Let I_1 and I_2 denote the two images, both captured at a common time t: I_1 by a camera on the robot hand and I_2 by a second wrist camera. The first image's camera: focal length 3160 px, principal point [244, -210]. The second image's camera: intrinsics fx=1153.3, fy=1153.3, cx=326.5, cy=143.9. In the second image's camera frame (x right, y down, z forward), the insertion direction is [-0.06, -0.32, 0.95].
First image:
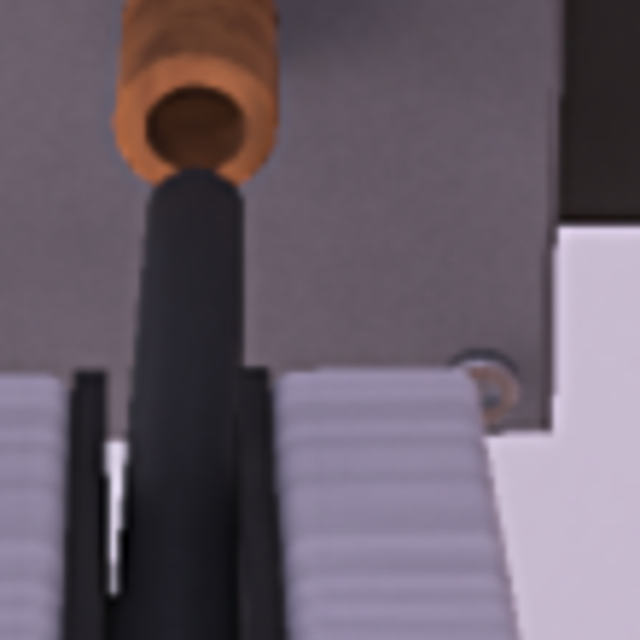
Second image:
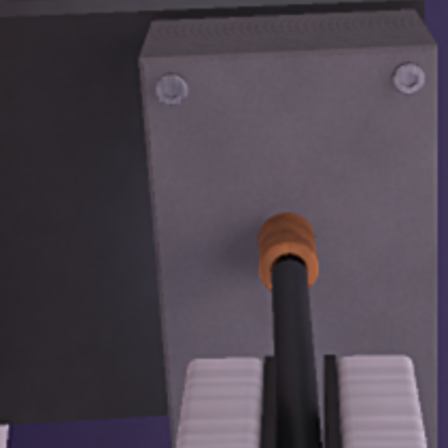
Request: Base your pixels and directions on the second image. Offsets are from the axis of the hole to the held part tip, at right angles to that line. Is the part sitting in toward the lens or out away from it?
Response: in
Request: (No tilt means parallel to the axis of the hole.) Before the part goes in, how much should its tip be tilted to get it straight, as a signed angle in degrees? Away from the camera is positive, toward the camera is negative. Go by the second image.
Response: +9°
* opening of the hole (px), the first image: [195, 129]
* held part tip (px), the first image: [195, 212]
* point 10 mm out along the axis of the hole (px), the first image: [192, 215]
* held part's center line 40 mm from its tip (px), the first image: [177, 548]
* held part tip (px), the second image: [289, 275]
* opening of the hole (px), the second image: [288, 270]
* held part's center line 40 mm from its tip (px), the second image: [299, 437]
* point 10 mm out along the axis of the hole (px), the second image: [290, 295]
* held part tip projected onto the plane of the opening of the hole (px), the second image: [288, 259]
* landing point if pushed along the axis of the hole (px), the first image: [198, 156]
